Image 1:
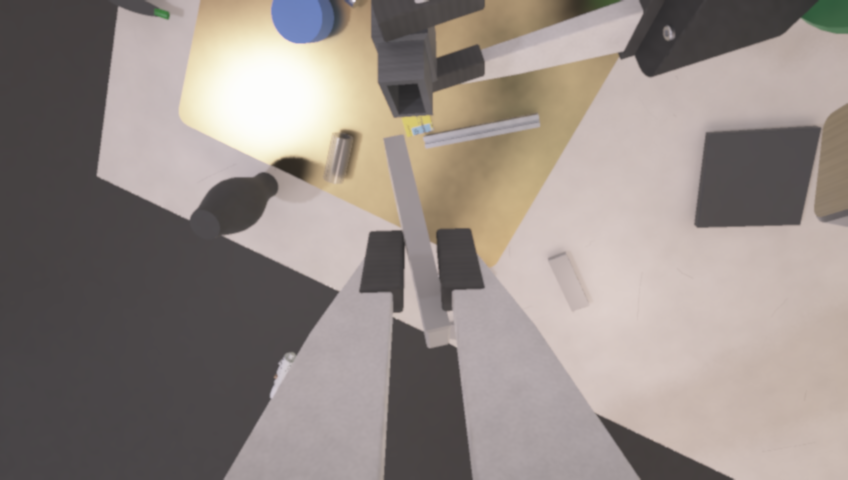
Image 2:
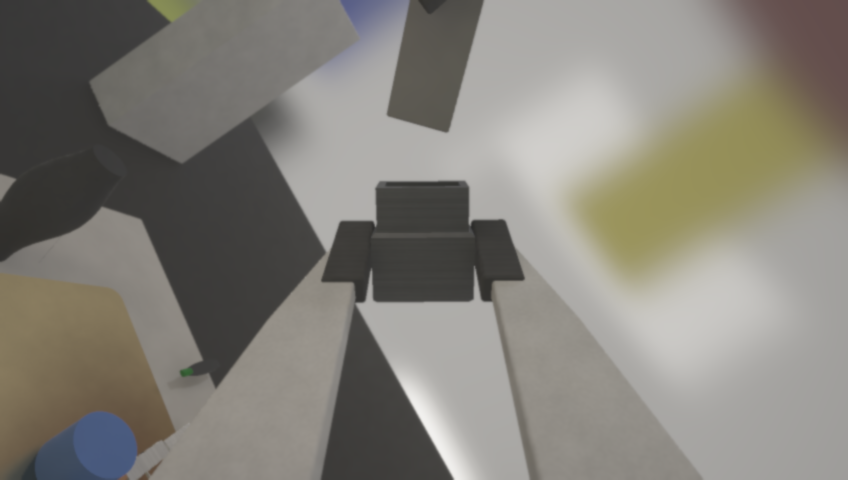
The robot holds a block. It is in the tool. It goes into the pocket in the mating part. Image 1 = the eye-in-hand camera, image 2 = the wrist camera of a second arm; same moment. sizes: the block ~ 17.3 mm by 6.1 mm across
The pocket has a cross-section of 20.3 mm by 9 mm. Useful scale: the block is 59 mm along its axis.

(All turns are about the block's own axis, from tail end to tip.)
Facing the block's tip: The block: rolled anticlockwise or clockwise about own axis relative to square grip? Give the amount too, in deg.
clockwise, 1 deg
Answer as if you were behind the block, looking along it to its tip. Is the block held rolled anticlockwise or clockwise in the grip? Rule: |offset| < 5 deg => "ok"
ok
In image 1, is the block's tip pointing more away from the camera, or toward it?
away
